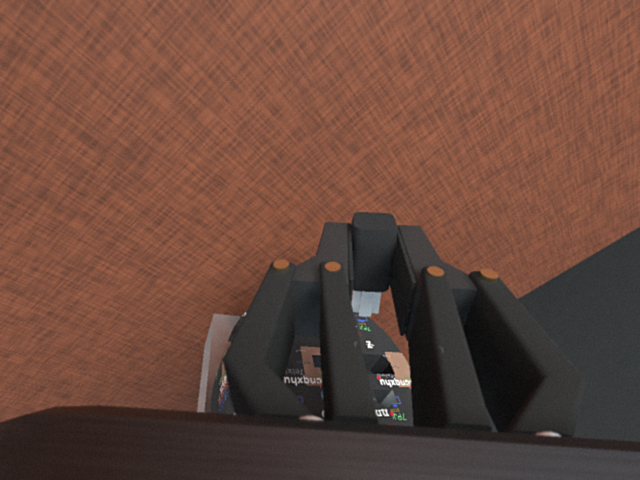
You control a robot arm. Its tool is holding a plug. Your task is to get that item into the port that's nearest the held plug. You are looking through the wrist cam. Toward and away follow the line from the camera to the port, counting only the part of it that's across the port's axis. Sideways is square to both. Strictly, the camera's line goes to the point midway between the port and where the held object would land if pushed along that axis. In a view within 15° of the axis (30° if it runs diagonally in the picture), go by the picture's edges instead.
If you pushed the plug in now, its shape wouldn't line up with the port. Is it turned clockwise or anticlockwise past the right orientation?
It's turned clockwise past it.

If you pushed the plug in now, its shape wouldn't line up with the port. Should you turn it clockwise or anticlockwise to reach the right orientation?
Turn it anticlockwise.

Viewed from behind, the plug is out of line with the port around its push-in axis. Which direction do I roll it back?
Counterclockwise

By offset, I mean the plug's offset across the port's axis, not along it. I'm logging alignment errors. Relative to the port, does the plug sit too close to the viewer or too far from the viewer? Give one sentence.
It sits too close to the viewer.

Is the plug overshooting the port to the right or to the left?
right

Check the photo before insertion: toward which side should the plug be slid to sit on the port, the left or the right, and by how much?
The left, 2.7 mm

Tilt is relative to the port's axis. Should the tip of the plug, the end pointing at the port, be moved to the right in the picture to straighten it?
No
